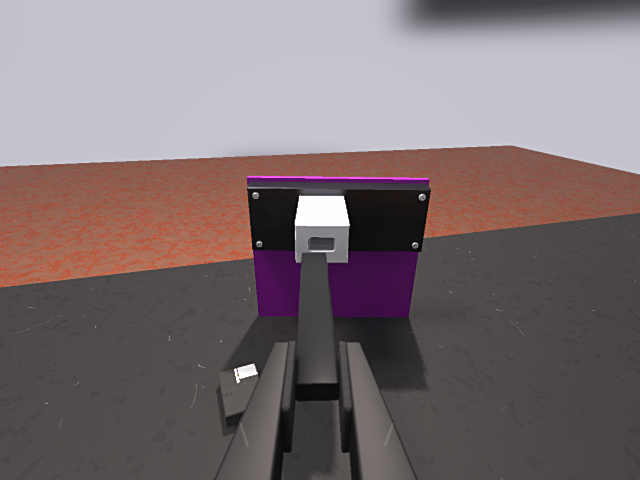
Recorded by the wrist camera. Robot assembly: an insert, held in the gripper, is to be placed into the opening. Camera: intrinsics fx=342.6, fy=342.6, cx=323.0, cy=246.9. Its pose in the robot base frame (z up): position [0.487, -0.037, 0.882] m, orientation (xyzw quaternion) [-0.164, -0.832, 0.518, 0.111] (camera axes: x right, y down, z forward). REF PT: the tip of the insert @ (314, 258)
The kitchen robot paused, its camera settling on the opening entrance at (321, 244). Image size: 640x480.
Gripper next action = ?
Tilt the insert's tail end 2 deg away from the camera, pivoting on its leading end. Shift the insert 4 mm right and 3 mm towards the camera. Then push it straight in.
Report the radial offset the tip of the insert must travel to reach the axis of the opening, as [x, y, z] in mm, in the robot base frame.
[-3.8, 1.5, 3.5]
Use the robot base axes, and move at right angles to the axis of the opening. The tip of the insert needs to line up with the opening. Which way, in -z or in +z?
+z
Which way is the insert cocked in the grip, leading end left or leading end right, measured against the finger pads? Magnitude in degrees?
left, 2 deg
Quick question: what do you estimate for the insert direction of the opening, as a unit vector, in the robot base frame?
[-0.38, -0.93, 0.00]
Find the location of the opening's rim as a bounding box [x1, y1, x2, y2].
[309, 238, 334, 251]
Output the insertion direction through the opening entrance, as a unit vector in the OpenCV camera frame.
[-0.01, -0.44, 0.90]
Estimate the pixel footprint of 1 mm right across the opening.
1.9
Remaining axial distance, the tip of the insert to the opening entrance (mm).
9 mm
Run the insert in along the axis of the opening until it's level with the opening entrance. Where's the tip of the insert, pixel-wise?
(314, 250)
